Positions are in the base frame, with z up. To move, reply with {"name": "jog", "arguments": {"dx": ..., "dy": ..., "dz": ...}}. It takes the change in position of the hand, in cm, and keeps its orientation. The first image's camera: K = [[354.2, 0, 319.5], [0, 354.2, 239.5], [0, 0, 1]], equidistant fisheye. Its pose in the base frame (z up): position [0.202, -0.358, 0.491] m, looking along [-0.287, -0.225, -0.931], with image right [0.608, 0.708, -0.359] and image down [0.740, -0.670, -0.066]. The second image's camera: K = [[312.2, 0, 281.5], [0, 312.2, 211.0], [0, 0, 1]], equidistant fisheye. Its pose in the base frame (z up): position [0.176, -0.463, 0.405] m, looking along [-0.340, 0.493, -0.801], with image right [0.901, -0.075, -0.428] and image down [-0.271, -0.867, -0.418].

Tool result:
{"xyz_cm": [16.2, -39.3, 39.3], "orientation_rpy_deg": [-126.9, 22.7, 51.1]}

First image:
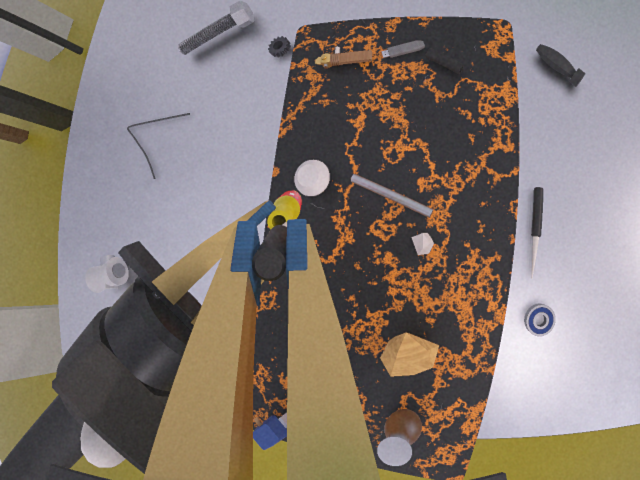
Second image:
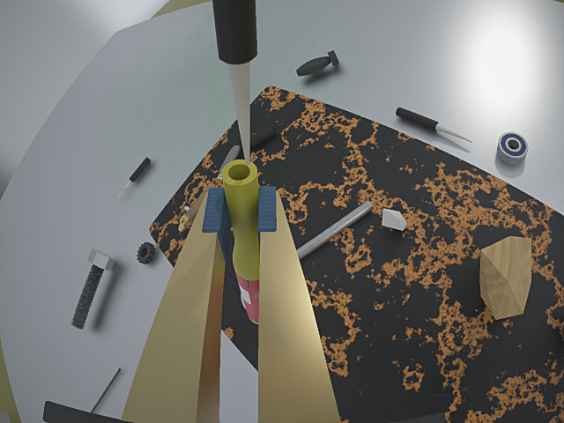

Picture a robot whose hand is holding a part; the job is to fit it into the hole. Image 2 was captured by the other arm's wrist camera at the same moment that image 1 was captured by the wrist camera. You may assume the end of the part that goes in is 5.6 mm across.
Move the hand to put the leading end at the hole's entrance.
{"name": "jog", "arguments": {"dx": -0.3, "dy": -0.2, "dz": 0.1}}
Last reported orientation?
[-126.9, 22.7, 51.1]
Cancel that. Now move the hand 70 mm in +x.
{"name": "jog", "arguments": {"dx": 7.0, "dy": 0.0, "dz": 0.0}}
